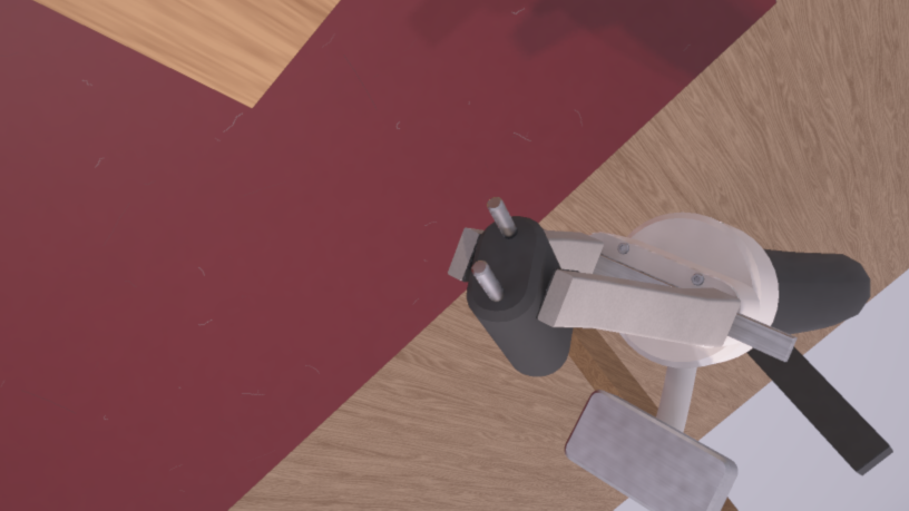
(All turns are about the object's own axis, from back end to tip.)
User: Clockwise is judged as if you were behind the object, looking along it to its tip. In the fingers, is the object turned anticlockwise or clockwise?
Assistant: Clockwise

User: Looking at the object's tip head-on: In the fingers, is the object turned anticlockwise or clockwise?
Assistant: Anticlockwise

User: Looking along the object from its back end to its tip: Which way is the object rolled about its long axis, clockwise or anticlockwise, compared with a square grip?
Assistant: Clockwise
